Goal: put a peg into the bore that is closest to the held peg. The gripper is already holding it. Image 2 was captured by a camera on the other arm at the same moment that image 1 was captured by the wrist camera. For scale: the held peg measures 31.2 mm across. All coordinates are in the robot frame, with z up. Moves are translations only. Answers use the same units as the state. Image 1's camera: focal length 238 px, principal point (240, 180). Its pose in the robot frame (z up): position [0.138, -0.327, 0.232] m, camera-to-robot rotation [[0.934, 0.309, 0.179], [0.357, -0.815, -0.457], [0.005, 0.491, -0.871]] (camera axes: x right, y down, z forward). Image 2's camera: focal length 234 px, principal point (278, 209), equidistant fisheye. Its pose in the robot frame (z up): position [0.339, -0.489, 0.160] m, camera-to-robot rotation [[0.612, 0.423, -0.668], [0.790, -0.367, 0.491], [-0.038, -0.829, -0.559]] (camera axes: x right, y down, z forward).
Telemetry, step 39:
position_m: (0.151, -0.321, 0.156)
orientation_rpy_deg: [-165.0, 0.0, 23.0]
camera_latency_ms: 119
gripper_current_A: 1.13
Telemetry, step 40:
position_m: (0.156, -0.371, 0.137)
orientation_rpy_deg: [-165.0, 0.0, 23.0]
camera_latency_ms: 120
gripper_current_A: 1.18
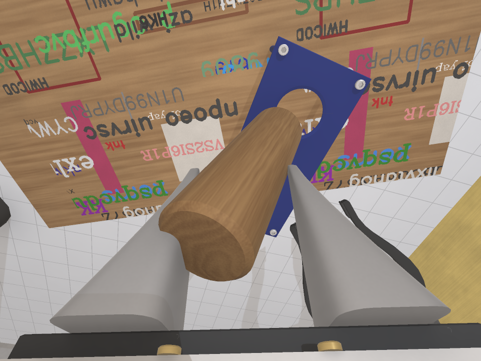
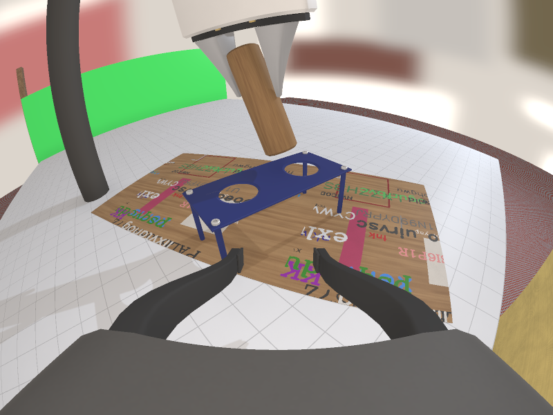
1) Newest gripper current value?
1.18 A

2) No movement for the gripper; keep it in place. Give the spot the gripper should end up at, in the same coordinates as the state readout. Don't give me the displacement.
(0.156, -0.371, 0.137)

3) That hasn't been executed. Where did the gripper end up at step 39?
(0.151, -0.321, 0.156)
